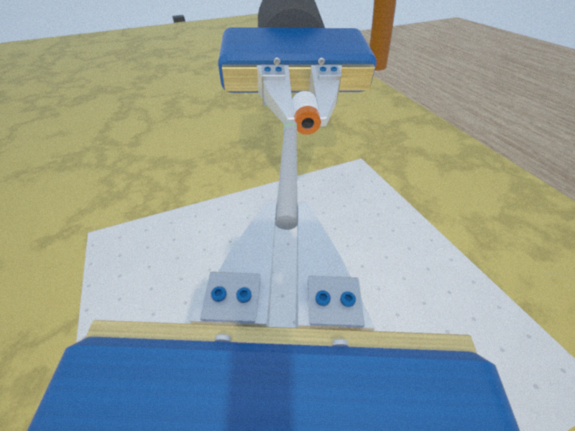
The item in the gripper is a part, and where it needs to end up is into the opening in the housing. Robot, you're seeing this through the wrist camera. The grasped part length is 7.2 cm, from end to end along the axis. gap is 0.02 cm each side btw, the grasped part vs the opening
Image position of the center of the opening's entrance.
[307, 123]

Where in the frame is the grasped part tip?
[290, 125]

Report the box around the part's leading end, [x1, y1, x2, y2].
[284, 119, 296, 130]

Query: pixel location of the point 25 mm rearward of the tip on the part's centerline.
[289, 152]

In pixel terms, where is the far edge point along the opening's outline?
[308, 128]

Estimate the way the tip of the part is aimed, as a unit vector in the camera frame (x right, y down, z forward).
[0.03, -0.77, 0.64]

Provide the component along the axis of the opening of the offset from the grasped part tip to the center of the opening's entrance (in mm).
17 mm

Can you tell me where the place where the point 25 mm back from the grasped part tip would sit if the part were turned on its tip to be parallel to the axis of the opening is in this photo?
[293, 152]

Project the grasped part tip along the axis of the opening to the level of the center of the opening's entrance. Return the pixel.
[288, 109]

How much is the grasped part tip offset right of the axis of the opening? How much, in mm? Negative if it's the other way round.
-11

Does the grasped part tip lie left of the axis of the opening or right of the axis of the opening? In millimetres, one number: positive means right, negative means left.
-11

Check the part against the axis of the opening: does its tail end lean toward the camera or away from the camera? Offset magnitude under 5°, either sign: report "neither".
neither

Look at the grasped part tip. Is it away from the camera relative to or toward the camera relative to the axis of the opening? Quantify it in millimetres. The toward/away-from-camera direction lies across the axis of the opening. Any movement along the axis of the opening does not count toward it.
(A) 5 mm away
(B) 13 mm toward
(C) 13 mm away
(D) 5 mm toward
B

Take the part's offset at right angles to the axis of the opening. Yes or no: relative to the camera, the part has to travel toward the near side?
No

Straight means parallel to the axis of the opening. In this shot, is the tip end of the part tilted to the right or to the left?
It's tilted to the right.
